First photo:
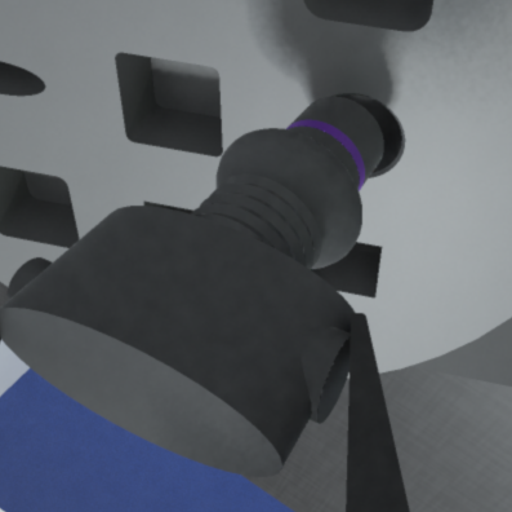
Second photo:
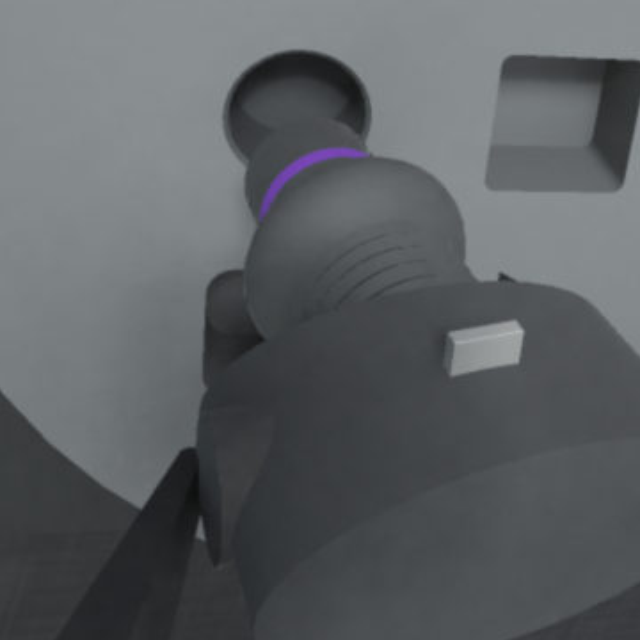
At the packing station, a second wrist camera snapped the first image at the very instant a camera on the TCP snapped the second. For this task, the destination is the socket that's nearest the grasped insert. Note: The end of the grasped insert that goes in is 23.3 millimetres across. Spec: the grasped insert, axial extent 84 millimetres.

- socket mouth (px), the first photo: (354, 137)
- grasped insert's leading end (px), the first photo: (343, 134)
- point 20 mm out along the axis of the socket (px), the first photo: (339, 181)
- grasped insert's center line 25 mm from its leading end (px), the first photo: (298, 188)
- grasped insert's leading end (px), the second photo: (306, 172)
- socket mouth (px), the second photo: (298, 118)
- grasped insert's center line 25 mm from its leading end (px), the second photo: (348, 246)
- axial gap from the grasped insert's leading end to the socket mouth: 9.1 mm
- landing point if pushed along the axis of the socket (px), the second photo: (304, 149)
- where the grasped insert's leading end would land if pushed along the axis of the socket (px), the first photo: (350, 116)
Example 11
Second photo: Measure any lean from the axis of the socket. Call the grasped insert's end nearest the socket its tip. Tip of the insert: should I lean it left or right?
Right.
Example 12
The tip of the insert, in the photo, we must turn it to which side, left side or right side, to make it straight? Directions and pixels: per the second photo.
right
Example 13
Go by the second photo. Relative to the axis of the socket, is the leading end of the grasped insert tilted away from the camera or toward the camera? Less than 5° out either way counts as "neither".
neither
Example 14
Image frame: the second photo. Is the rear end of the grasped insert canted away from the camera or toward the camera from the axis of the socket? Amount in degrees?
1.3° away
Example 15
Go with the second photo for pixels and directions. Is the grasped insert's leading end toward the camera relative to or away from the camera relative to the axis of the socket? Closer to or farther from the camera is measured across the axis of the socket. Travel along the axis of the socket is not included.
away
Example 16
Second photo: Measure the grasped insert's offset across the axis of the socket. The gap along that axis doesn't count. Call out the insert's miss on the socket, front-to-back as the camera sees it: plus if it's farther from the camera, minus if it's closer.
+6.7 mm
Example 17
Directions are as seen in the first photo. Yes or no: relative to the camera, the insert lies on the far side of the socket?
No
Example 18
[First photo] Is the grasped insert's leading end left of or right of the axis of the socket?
left
